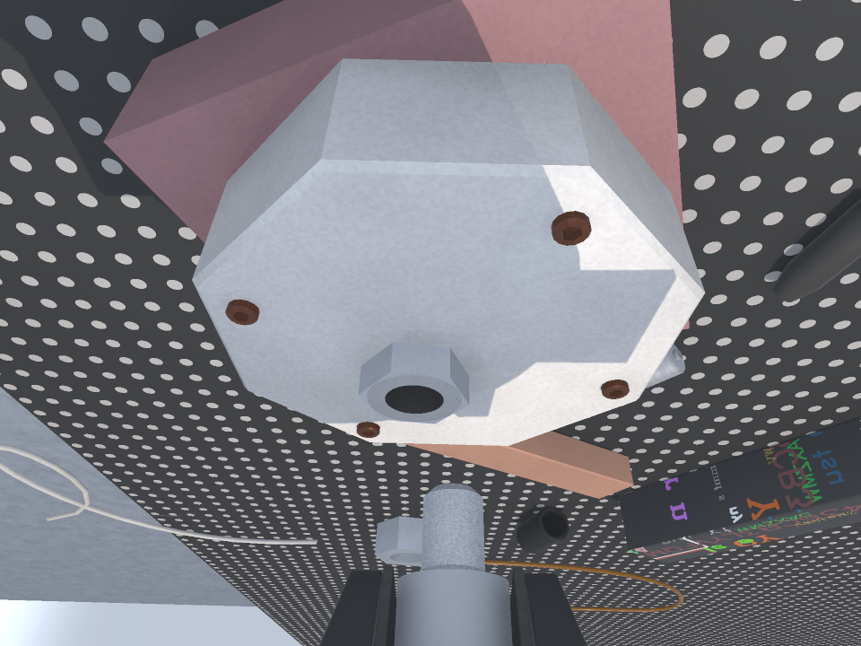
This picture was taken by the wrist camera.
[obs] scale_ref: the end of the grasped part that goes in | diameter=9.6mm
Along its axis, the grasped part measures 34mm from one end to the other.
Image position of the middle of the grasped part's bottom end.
[453, 490]

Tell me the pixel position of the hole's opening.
[414, 399]

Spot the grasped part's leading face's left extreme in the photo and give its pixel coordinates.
[432, 490]

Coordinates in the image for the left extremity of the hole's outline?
[385, 399]

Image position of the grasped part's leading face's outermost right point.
[473, 491]

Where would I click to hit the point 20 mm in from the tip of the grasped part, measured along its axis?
[453, 628]

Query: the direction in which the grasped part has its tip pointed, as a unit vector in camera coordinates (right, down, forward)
[0.02, -0.80, 0.60]

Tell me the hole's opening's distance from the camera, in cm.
9.6 cm

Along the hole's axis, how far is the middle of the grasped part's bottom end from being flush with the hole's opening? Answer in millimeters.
12.8 mm

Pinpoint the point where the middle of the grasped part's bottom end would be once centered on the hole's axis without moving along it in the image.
[411, 473]

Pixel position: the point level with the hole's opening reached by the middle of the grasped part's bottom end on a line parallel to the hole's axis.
[452, 419]

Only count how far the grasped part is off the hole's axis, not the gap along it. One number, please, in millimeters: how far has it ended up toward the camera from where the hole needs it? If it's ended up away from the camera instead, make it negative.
-7.0 mm

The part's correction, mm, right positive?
-6.7 mm

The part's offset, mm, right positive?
6.7 mm
